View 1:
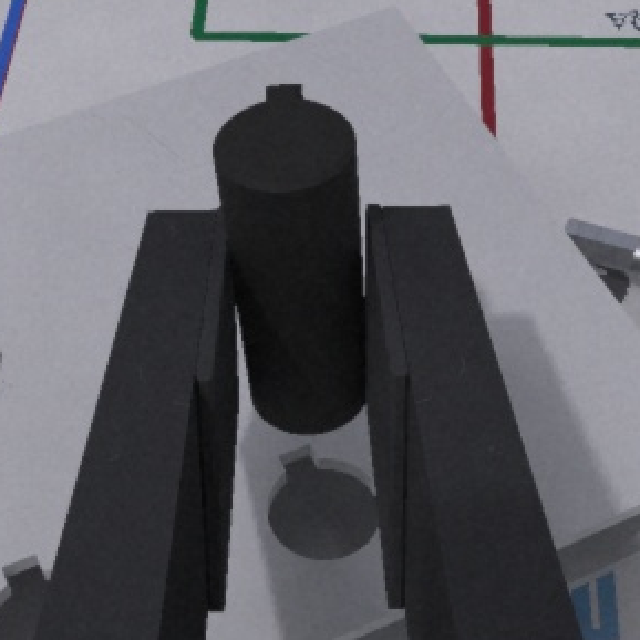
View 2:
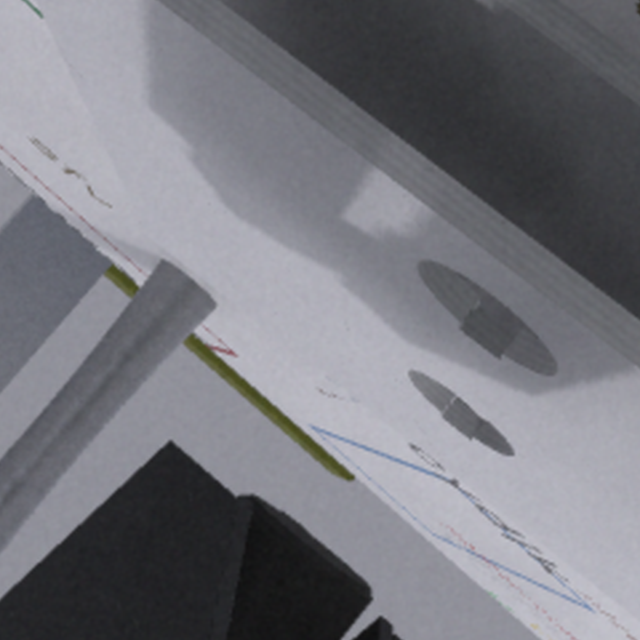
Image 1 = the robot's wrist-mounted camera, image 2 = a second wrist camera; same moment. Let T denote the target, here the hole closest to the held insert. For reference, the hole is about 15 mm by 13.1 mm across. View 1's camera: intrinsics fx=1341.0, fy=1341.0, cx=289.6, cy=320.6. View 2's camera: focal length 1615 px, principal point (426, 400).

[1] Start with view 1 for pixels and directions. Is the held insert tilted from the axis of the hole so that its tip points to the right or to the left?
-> Right
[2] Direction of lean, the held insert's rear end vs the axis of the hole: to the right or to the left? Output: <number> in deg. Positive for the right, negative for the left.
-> -2.4
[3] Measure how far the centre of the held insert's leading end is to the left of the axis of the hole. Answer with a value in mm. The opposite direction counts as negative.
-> 1.1
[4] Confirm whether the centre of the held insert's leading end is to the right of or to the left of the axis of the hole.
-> Left
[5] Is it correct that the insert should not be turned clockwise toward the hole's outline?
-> Yes
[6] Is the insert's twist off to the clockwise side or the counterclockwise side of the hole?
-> clockwise
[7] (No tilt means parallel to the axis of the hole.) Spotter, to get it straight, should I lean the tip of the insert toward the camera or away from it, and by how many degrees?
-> Away from the camera, 6.8°
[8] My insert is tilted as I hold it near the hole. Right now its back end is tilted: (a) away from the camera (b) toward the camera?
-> a
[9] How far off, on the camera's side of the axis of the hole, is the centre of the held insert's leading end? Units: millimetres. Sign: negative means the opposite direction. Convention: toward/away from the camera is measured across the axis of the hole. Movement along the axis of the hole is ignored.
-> -2.5
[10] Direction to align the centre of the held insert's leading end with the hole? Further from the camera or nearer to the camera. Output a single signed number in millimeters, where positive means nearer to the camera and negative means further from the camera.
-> 2.5
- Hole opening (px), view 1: (324, 508)
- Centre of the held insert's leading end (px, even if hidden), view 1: (310, 391)
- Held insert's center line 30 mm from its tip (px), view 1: (286, 168)
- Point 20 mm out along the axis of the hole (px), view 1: (321, 414)
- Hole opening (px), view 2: (486, 318)
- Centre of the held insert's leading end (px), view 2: (312, 541)
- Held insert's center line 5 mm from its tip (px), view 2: (269, 595)
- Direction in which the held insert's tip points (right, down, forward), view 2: [0.62, -0.78, 0.05]
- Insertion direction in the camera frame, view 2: [0.62, -0.77, 0.17]
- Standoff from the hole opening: 20.5 mm
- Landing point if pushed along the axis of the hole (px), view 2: (484, 327)
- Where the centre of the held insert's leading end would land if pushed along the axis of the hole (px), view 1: (314, 489)
